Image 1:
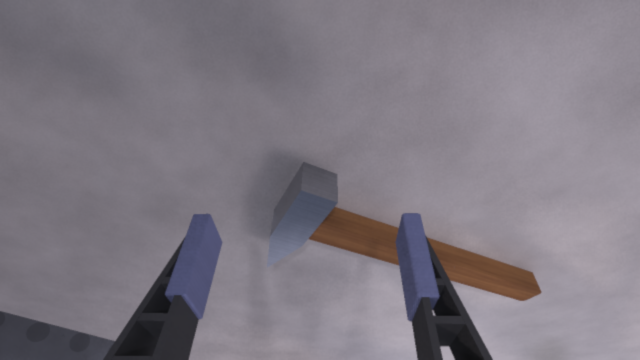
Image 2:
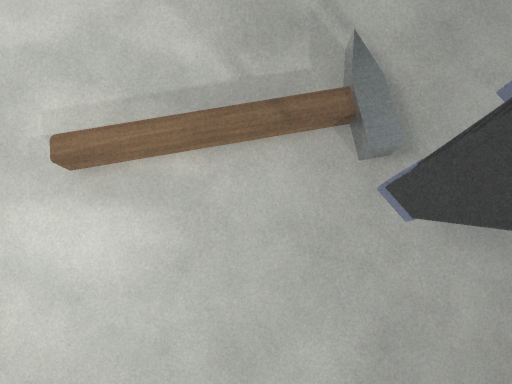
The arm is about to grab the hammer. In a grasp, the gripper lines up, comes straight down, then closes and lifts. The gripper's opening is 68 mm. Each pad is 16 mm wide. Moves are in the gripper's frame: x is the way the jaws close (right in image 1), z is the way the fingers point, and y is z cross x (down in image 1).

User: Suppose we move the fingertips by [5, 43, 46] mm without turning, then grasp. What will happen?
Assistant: It's held firmly, and lifts cleanly.

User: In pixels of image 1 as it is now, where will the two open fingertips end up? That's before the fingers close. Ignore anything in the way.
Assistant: [264, 207] and [385, 206]

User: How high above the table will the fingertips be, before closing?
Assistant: 9 mm
